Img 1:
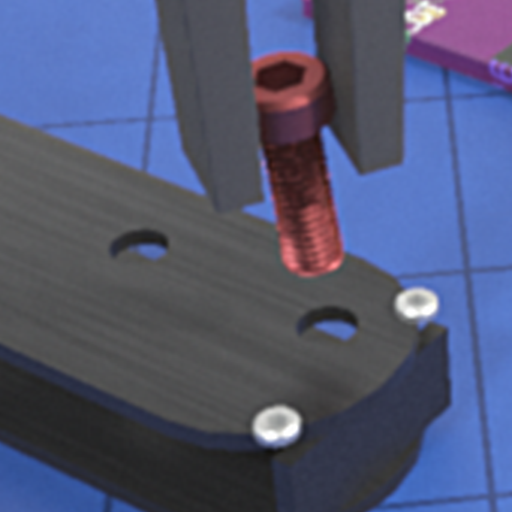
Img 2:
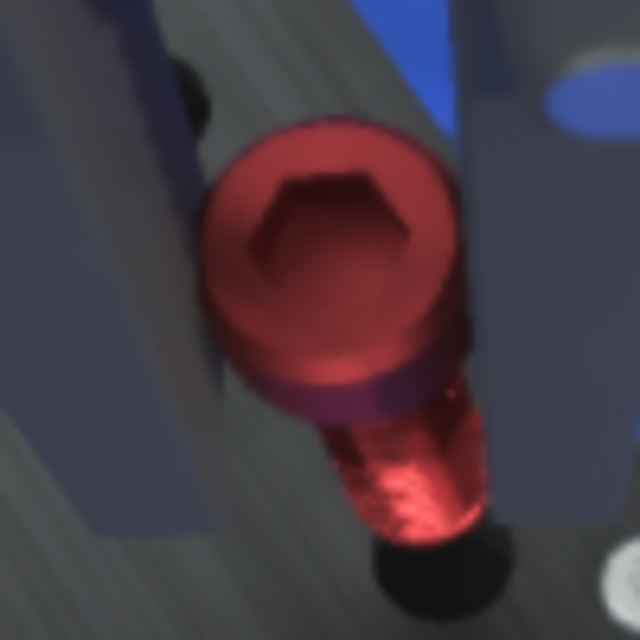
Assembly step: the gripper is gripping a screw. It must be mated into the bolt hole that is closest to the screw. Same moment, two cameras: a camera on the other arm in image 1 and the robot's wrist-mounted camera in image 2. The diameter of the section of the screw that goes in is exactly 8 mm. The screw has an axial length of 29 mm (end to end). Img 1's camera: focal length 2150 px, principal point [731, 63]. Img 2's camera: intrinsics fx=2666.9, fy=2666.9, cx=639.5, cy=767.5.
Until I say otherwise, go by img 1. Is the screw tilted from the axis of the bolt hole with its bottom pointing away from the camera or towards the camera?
away
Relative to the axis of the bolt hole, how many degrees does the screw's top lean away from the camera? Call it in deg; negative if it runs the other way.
-3
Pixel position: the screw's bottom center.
[314, 257]
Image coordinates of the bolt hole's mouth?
[327, 325]
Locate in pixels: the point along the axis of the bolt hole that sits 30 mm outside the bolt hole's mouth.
[309, 135]
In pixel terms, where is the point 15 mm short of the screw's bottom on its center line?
[296, 166]
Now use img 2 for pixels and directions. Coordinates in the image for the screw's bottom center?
[419, 476]
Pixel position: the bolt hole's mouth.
[442, 554]
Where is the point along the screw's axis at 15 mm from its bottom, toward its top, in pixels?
[377, 366]
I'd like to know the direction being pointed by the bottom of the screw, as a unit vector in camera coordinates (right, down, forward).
[0.06, 0.24, 0.97]
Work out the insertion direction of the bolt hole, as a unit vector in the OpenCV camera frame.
[-0.03, 0.27, 0.96]
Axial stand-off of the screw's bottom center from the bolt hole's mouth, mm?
11 mm
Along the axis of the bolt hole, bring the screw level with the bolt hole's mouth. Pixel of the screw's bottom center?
[430, 548]
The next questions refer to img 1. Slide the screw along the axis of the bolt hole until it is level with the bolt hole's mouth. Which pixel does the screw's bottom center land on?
[321, 325]
